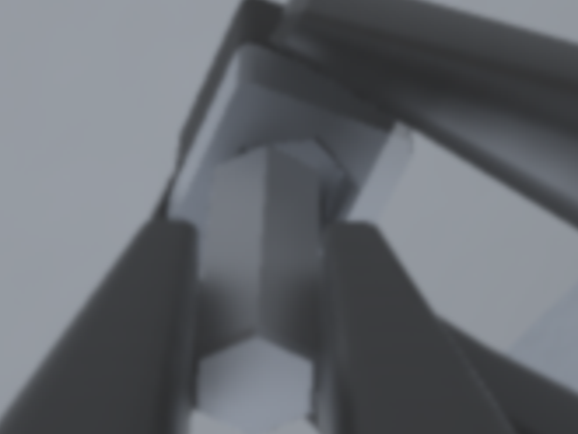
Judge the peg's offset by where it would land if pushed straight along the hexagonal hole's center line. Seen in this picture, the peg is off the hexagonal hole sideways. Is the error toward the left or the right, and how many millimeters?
Toward the left, 2 mm

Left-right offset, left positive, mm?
2 mm

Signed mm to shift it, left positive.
-2 mm

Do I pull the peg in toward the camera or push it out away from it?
Push it out away from the camera, 2 mm.

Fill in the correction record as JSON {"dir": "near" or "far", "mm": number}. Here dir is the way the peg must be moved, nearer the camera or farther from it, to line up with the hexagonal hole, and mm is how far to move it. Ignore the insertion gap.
{"dir": "far", "mm": 2}

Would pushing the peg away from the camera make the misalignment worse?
No

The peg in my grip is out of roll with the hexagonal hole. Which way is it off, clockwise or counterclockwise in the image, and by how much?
Counterclockwise, by 21.3°.

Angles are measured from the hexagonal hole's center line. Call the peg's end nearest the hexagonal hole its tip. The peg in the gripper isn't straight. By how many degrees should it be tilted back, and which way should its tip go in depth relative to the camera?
1.9°, tip away from the camera

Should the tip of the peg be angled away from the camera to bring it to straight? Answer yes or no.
yes

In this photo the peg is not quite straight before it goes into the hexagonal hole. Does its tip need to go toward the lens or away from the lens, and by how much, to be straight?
Away from the lens, 1.9°
